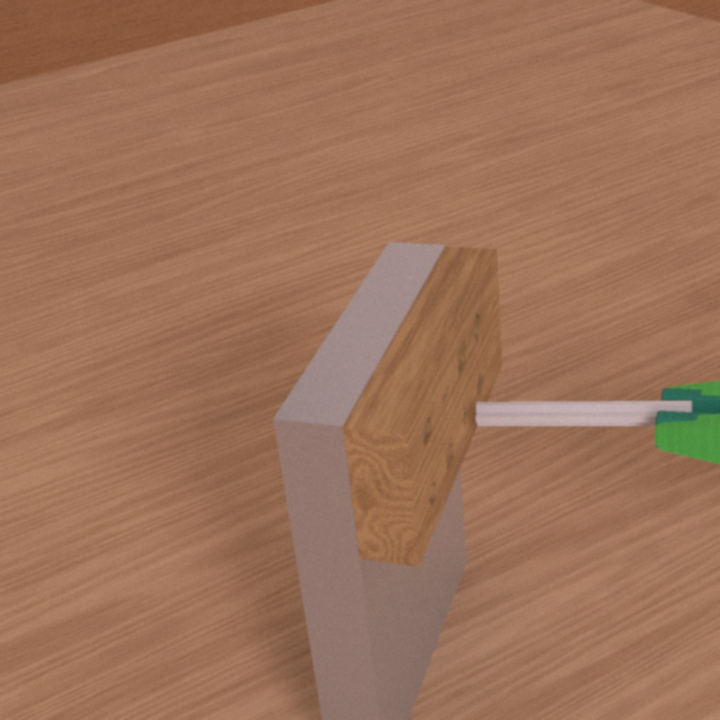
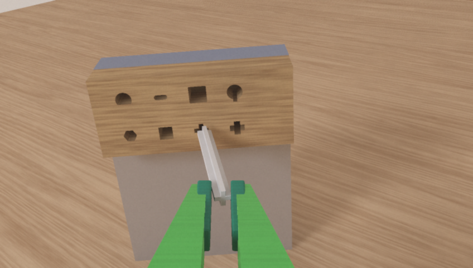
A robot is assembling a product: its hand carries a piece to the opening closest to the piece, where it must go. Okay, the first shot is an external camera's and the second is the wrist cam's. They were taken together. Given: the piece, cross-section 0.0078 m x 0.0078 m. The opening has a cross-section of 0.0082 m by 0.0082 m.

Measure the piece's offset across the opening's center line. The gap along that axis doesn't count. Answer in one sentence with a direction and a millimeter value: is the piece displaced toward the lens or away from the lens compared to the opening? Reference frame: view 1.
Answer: It is displaced 0.9 mm away from the lens.
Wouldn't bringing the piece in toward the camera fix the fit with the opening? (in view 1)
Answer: Yes
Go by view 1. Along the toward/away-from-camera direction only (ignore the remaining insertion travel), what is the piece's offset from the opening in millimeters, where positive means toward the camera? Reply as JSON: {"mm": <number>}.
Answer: {"mm": -0.9}
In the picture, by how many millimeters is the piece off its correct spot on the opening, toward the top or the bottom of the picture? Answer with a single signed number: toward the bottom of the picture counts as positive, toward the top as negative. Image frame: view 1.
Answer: -1.4 mm
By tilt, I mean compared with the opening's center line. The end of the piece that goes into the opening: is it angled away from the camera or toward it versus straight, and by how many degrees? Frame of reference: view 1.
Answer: Toward the camera, 7°
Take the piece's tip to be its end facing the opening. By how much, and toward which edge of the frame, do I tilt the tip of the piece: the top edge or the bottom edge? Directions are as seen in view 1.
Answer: 6° toward the top edge
